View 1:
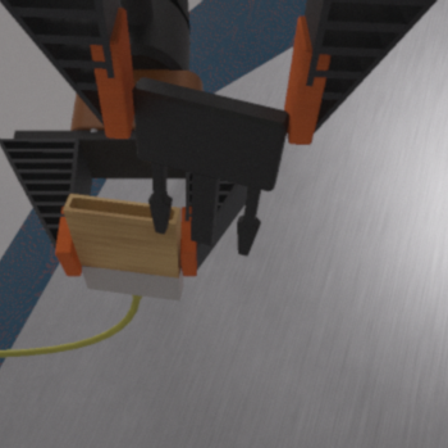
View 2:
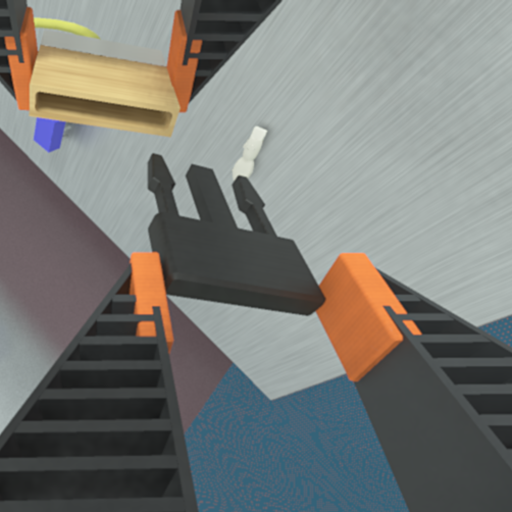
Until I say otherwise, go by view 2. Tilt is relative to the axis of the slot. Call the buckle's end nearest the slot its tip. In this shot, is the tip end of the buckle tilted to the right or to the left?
It's tilted to the left.
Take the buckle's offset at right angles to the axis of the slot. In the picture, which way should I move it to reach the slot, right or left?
left
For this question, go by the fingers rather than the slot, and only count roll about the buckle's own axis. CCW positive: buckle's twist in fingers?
-16°
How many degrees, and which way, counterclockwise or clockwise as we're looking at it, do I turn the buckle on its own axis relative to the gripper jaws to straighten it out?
16 degrees counterclockwise
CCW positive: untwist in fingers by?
+16°
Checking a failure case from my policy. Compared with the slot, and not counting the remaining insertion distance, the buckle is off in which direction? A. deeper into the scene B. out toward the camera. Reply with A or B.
A
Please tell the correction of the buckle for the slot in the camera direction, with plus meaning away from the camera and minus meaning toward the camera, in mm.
-24.8 mm
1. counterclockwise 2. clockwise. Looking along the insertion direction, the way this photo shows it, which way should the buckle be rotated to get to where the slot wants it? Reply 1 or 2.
1
